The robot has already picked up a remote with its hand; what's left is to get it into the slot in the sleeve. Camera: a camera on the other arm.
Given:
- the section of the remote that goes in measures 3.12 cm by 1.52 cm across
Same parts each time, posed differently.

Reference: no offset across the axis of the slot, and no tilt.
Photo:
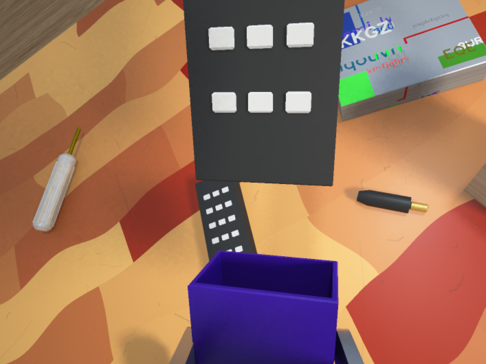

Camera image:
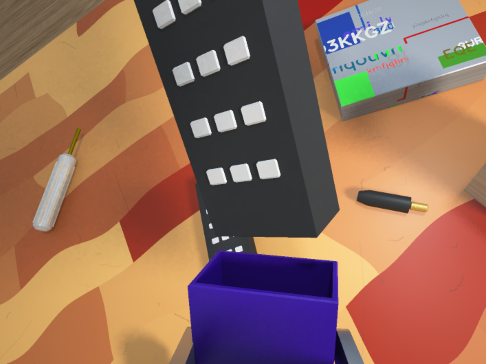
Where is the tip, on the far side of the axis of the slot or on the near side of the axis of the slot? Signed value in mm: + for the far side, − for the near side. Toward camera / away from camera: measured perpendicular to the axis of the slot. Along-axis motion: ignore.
3.4
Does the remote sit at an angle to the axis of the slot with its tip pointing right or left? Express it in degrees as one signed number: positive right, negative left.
15
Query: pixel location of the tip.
(275, 224)
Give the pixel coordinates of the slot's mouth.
(268, 271)
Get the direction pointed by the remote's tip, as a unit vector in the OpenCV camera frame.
[0.25, 0.92, 0.30]

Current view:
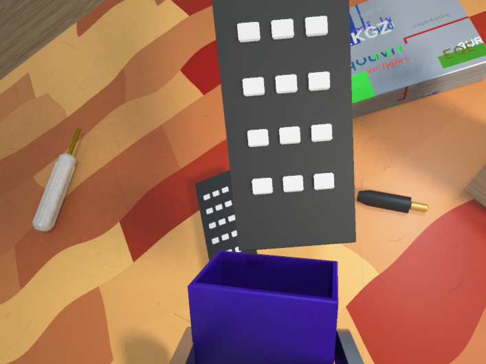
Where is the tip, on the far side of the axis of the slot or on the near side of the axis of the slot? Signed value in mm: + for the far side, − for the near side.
8.1
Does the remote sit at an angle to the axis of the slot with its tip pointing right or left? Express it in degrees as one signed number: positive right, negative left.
5
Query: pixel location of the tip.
(295, 238)
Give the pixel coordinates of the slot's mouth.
(268, 271)
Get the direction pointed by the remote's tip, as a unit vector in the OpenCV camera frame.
[0.08, 0.98, 0.19]

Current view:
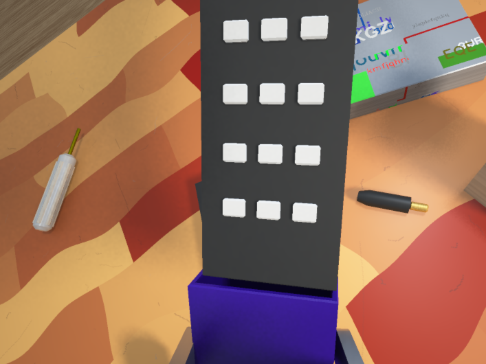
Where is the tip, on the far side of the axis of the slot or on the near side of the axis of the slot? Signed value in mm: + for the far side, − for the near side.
-5.2
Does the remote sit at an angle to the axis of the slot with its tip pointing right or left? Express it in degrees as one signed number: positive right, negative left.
-2
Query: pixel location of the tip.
(273, 270)
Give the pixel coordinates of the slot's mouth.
(268, 271)
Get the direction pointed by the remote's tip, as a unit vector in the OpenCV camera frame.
[-0.03, 0.98, 0.17]

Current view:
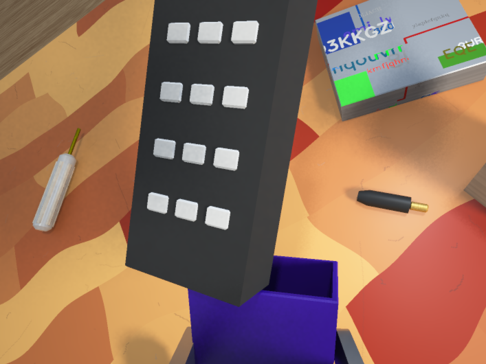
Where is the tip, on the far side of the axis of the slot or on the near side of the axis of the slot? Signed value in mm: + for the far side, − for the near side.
-5.2
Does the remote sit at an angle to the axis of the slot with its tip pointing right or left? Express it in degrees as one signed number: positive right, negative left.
-11
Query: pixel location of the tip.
(198, 276)
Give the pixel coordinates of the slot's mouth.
(268, 271)
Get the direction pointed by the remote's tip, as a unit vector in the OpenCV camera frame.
[-0.17, 0.98, 0.12]

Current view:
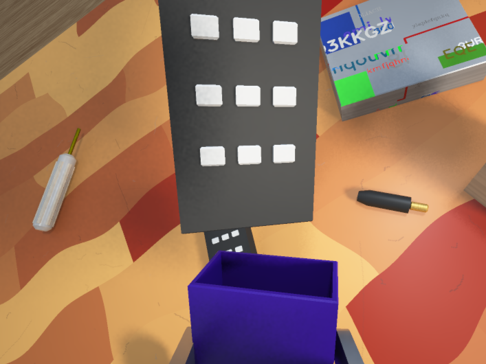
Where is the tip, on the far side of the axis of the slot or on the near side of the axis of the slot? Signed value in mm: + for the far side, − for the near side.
0.8
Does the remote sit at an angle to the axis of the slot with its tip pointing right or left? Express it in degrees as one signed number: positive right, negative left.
0
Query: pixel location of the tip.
(245, 217)
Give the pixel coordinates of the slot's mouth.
(268, 271)
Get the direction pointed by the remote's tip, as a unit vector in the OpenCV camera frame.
[0.00, 0.96, 0.29]

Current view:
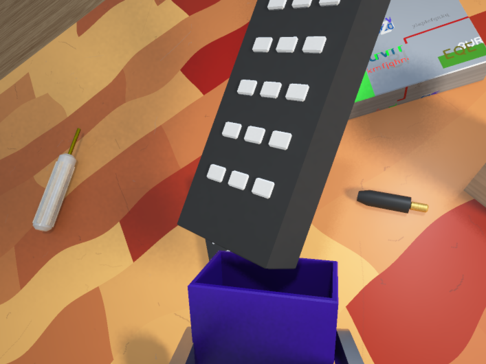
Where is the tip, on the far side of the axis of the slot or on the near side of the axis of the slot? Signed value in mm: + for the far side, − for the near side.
2.6
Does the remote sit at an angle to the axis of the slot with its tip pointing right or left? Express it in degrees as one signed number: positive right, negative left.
-21
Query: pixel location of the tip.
(234, 246)
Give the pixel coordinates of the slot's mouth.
(268, 271)
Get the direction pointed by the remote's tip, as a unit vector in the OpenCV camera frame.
[-0.34, 0.94, -0.01]
